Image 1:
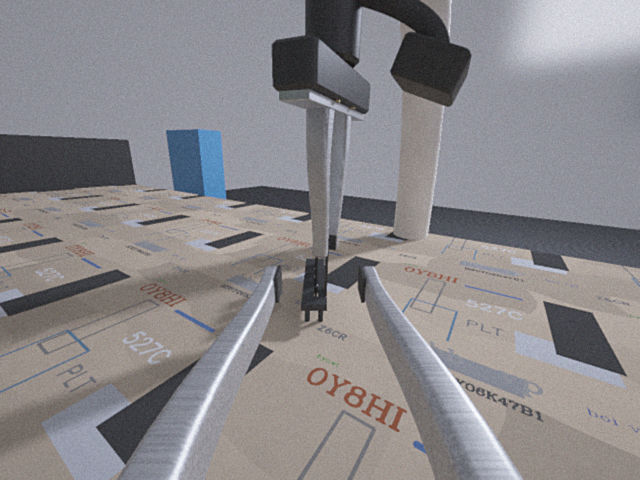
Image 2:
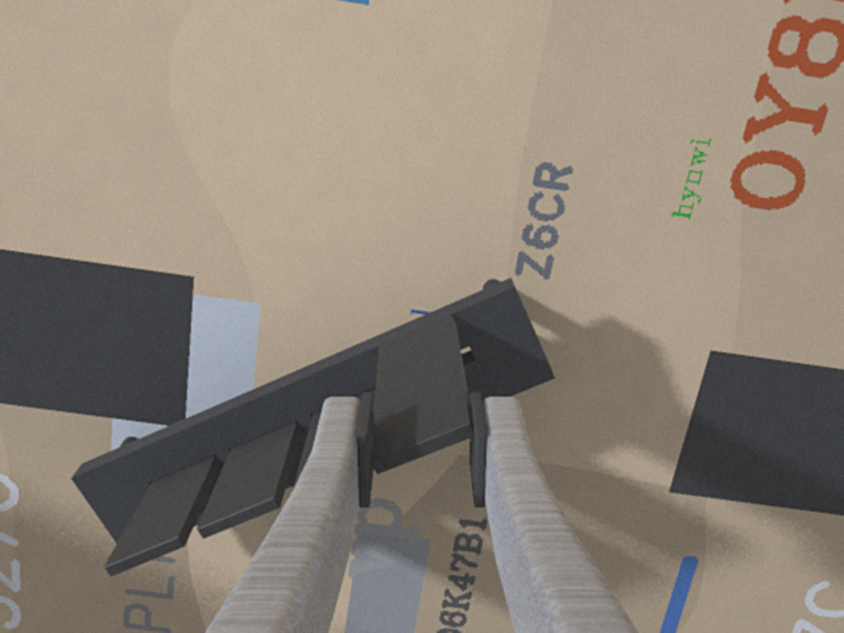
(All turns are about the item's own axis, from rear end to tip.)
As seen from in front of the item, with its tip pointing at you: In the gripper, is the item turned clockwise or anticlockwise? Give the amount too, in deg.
Clockwise, 23°

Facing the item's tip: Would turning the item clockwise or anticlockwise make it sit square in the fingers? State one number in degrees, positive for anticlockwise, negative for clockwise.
+23

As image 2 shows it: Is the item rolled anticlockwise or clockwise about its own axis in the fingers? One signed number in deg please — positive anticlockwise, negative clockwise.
+23

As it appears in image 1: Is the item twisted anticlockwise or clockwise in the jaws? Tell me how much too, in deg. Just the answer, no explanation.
Anticlockwise, 23°
